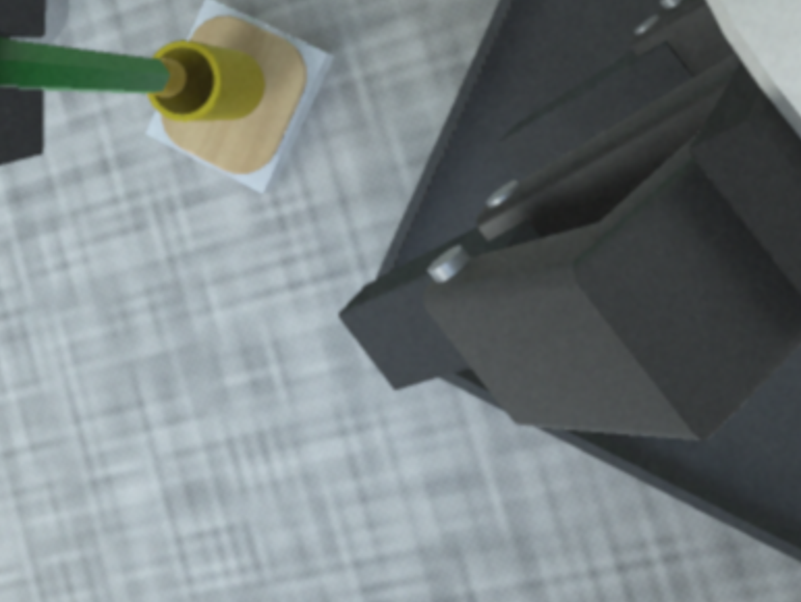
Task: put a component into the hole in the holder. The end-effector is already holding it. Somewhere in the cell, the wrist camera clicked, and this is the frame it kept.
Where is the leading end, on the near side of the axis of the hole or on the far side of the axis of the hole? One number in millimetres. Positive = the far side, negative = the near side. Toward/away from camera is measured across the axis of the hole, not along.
-2.8

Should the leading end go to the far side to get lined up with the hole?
Yes
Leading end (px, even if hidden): [170, 77]
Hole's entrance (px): [182, 80]
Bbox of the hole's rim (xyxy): [150, 46, 214, 114]
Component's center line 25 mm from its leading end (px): [115, 73]
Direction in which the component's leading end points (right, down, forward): [0.22, 0.02, 0.97]
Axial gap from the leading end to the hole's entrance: 14.1 mm
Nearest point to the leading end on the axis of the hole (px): [156, 78]
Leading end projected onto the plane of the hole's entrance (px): [194, 80]
